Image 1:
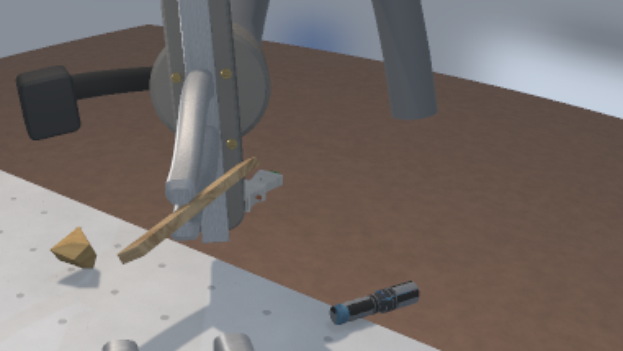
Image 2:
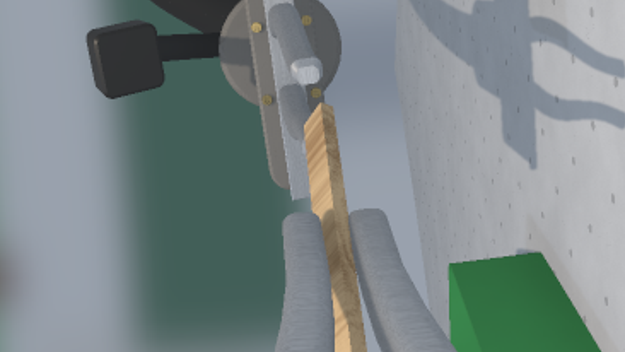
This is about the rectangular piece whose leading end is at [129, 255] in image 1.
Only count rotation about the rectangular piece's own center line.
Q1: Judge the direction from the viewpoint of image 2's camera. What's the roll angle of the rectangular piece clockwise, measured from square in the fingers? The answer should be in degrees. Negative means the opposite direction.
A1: 26

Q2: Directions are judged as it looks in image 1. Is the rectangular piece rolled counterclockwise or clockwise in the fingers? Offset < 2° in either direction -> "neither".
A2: counterclockwise

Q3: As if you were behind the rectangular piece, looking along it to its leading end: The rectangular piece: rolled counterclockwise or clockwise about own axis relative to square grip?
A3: clockwise
